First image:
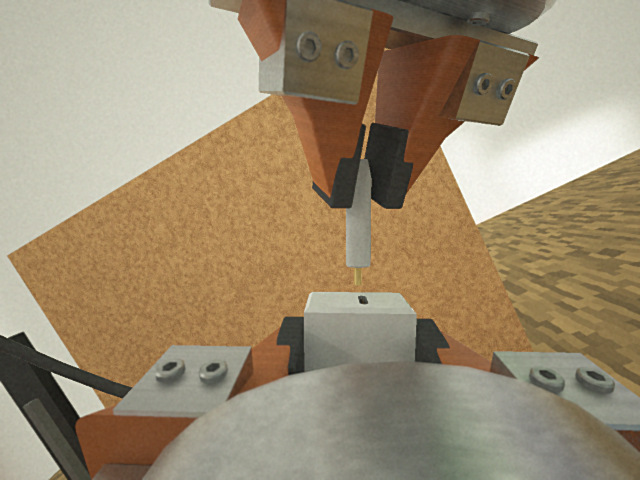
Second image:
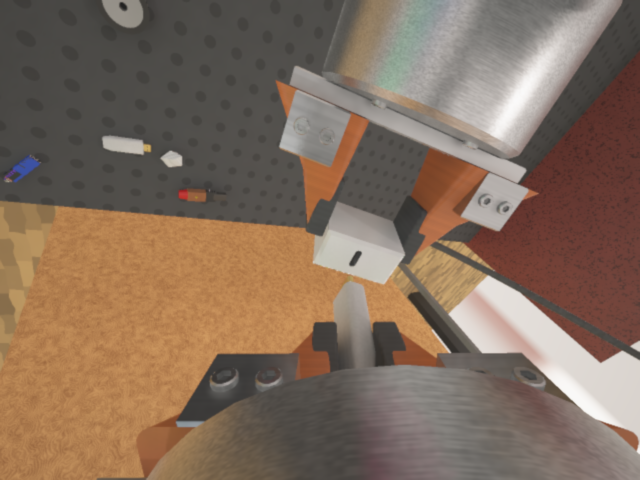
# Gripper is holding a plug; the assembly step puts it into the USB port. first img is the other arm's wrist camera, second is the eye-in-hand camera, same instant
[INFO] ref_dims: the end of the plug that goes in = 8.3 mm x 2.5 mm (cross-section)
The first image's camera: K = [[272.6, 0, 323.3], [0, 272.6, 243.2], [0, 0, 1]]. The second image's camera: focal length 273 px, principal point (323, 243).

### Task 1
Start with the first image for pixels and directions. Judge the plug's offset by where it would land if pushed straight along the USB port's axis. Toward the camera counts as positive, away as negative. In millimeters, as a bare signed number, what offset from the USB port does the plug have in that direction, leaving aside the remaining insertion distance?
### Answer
-10.5
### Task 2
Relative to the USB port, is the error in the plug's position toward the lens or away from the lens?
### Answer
Away from the lens
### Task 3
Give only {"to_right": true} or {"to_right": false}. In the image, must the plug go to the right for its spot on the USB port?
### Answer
{"to_right": true}
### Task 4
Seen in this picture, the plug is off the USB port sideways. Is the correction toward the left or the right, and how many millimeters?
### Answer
Toward the right, 1.8 mm
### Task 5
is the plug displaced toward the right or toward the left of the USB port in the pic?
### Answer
toward the left
